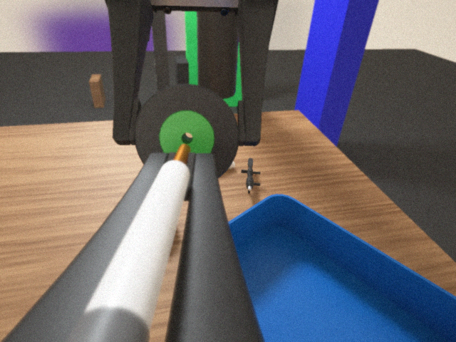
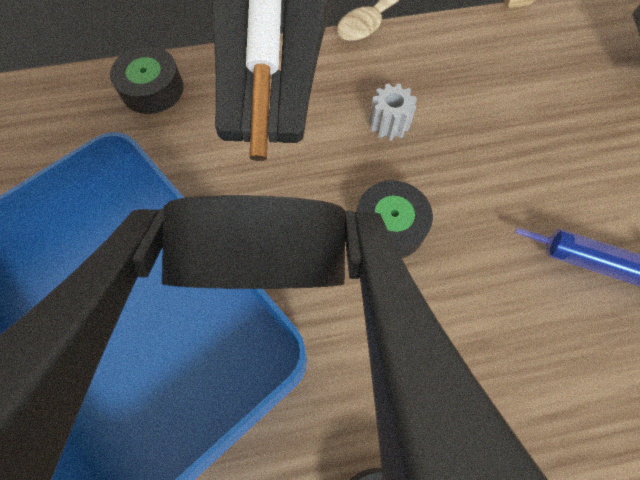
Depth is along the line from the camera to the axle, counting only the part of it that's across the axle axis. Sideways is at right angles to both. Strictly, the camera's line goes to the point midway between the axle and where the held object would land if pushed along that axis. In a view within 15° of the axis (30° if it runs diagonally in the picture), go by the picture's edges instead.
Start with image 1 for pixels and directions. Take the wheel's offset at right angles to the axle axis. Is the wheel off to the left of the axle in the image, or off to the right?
It's off to the left.
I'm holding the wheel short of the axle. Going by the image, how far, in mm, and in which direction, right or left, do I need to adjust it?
0.8 mm, right
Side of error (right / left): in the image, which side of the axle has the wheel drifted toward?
Left
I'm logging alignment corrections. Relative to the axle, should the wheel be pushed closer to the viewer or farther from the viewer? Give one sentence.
It should be pushed farther from the viewer.
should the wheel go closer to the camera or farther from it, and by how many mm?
farther from the camera, 0.6 mm
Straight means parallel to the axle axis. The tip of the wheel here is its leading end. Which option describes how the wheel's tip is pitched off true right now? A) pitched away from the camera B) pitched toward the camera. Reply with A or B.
B
